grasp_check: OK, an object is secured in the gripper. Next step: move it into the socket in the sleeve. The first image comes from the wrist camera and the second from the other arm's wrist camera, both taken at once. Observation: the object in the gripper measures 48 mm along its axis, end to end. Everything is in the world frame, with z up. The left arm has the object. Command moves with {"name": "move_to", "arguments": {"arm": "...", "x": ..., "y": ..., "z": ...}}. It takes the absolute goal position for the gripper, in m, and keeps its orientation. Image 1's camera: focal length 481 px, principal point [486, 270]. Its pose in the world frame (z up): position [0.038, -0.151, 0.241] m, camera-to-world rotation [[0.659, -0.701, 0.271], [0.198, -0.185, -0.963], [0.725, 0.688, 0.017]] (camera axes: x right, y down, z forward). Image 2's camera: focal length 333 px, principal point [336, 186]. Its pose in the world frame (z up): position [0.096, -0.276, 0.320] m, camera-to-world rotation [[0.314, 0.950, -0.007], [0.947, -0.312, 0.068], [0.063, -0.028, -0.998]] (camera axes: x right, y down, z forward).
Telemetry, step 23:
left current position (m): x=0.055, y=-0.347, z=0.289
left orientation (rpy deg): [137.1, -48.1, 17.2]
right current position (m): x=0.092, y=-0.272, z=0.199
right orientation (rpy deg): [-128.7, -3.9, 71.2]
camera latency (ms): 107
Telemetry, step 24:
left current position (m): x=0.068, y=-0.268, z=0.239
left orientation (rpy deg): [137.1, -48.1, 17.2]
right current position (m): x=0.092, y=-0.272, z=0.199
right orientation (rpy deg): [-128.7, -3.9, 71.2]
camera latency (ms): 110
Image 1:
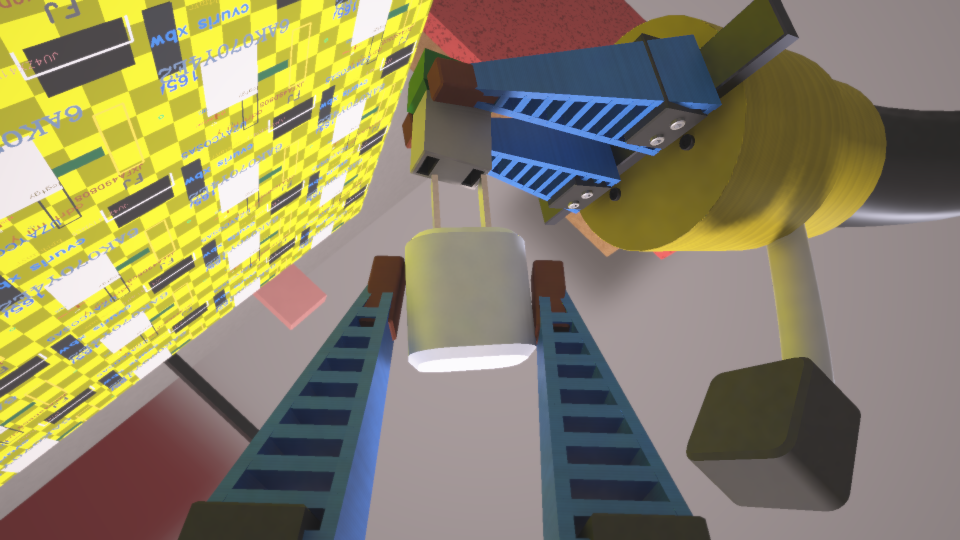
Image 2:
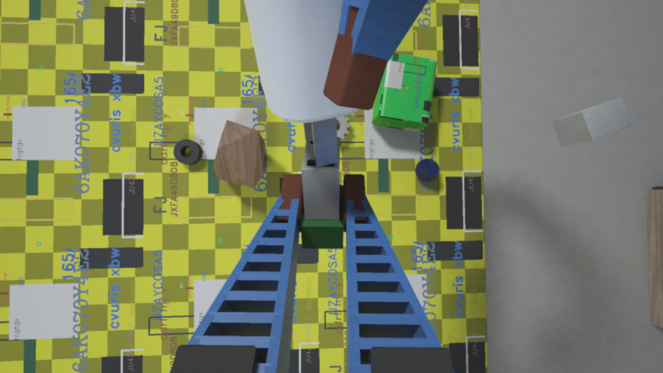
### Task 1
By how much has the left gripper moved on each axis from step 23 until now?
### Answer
x=0.013, y=0.079, z=-0.050
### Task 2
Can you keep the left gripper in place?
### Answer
{"name": "move_to", "arguments": {"arm": "left", "x": 0.068, "y": -0.268, "z": 0.239}}
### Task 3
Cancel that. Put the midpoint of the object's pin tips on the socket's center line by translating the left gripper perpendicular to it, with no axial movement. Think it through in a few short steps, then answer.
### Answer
Now at x=0.068, y=-0.268, z=0.239
Move by x=-0.001, y=0.001, z=-0.002
x: 0.068 - 0.001 = 0.067
y: -0.268 + 0.001 = -0.267
z: 0.239 - 0.002 = 0.237
Answer: {"name": "move_to", "arguments": {"arm": "left", "x": 0.067, "y": -0.267, "z": 0.237}}
